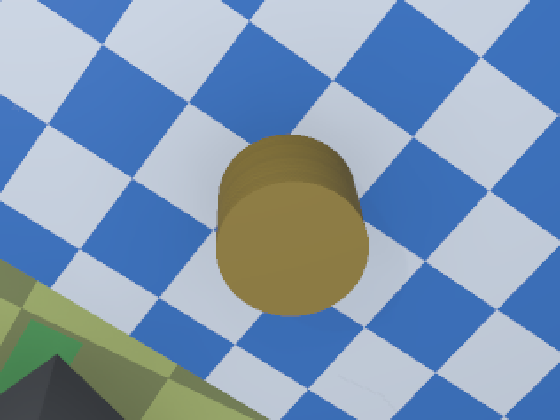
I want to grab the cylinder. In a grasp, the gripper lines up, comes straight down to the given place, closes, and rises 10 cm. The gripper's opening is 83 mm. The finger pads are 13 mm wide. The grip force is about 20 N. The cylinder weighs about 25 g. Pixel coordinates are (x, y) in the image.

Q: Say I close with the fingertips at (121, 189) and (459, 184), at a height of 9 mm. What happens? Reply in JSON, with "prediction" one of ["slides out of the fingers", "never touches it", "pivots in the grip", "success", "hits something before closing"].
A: {"prediction": "success"}
